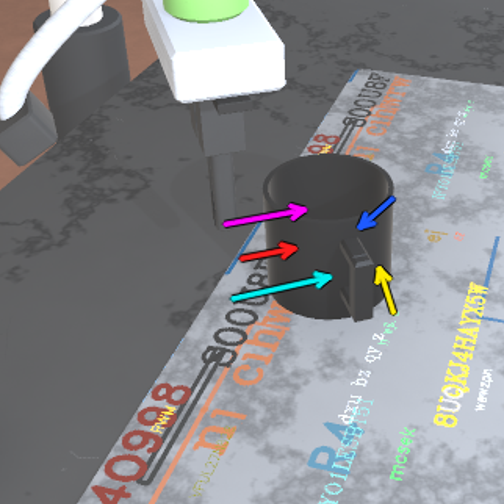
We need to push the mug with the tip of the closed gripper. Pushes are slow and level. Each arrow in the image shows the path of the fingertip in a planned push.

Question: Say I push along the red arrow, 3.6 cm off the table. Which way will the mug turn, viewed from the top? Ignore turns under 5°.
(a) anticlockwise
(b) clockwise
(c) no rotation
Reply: c
